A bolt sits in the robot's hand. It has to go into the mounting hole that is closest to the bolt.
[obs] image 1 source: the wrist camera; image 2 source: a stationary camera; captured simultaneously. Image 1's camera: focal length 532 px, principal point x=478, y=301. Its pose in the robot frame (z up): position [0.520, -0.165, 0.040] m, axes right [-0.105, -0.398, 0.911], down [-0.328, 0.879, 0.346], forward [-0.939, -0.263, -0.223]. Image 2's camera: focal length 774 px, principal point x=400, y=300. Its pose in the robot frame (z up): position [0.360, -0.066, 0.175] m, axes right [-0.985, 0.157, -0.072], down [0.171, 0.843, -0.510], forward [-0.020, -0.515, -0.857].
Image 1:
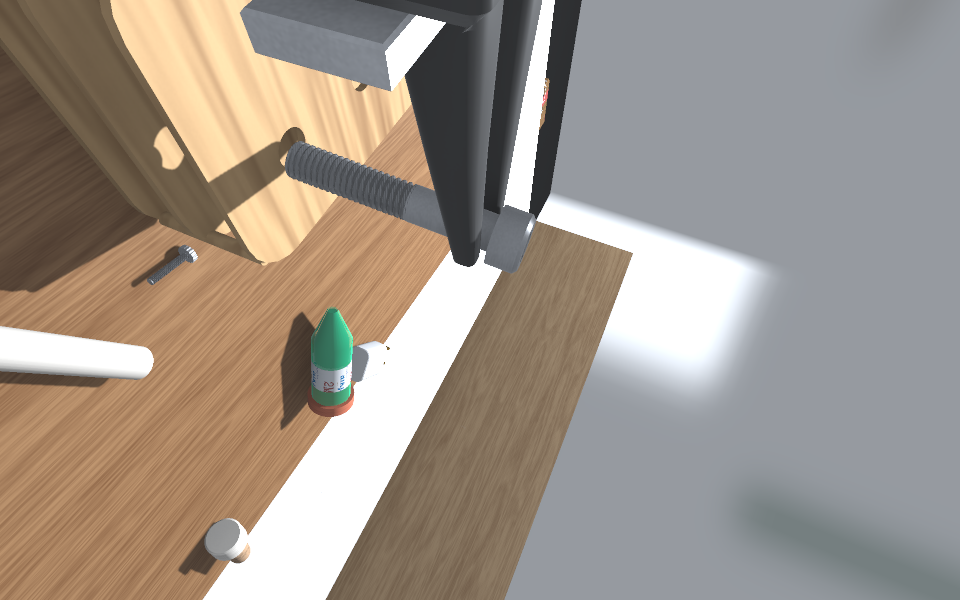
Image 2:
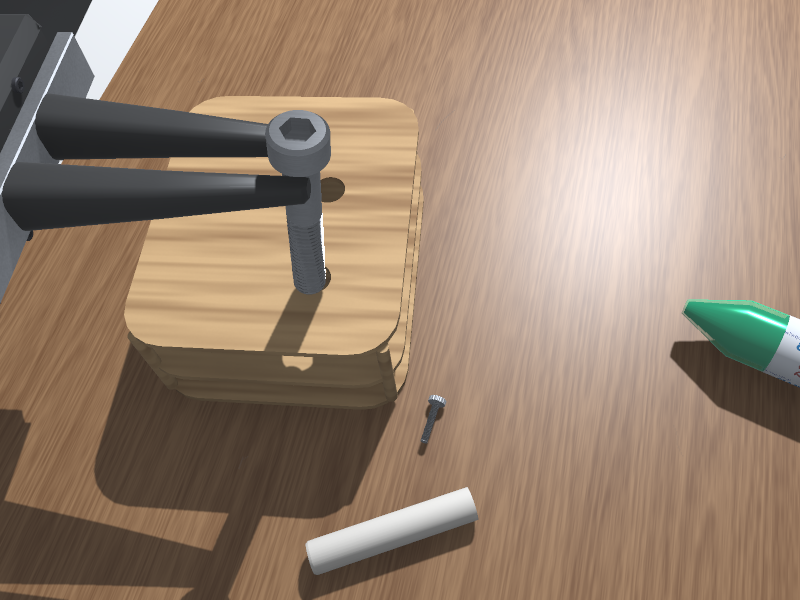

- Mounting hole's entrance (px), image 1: x=292, y=147
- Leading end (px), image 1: x=295, y=159
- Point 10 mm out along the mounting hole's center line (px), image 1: x=319, y=156
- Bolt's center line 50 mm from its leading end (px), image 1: x=444, y=215
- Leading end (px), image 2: x=309, y=282
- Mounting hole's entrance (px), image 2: x=313, y=278
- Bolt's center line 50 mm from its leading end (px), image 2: x=302, y=191
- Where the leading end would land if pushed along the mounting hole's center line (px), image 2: x=311, y=287
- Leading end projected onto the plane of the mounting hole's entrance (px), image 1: x=284, y=155
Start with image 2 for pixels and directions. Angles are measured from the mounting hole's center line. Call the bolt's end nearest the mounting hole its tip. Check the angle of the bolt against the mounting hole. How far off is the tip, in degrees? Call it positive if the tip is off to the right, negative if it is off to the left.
-8°
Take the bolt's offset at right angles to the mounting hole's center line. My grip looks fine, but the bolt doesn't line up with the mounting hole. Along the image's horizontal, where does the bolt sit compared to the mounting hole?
To the left of it.
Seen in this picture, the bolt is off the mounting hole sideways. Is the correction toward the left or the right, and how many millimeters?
Toward the right, 1.9 mm
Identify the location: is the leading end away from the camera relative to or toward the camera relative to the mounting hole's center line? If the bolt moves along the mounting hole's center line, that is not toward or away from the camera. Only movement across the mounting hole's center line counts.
Toward
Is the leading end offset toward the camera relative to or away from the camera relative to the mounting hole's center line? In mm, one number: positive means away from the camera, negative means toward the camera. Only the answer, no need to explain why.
-3.7
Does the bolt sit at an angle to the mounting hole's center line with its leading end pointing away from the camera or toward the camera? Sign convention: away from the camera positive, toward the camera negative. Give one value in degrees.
0
